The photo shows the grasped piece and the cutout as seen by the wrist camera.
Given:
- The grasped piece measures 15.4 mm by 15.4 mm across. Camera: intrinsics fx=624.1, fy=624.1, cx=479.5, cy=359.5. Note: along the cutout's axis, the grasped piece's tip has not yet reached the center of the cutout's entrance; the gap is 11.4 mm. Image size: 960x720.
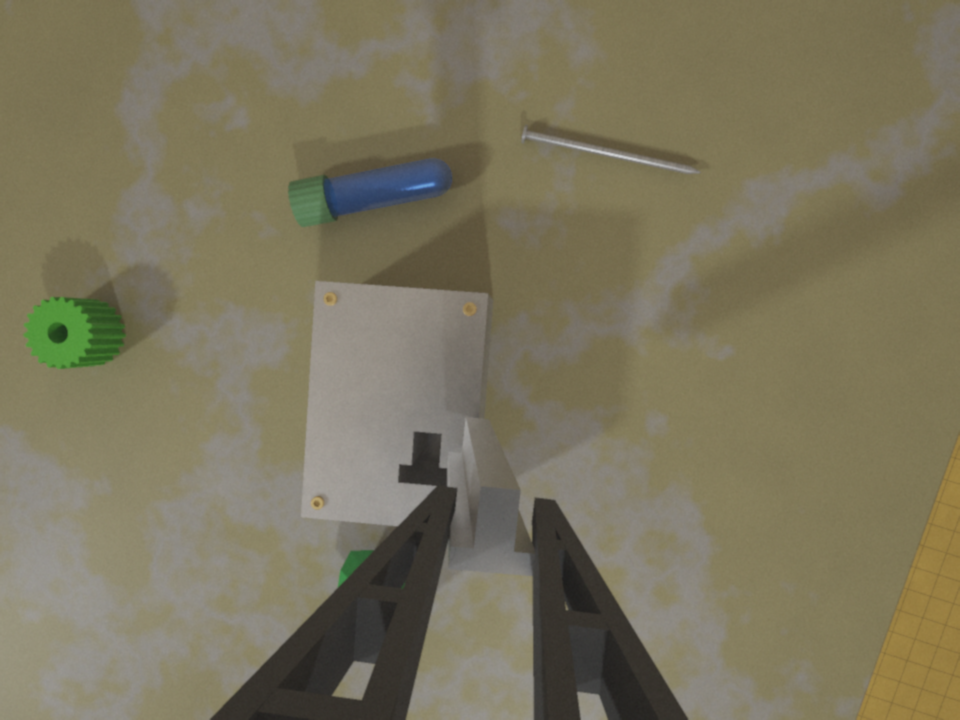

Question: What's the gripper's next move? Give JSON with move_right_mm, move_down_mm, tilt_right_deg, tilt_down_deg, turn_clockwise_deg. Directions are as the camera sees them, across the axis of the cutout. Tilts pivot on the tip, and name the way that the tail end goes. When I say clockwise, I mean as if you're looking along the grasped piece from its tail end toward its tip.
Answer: {"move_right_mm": -16.9, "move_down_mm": 7.6, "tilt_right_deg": -7, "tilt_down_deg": -1, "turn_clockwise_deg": -2}
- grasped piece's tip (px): (474, 442)
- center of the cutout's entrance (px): (425, 458)
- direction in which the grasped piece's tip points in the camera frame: [-0.05, -0.06, 1.00]
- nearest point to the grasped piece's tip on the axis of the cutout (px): (420, 466)
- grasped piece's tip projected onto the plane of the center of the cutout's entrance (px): (477, 436)
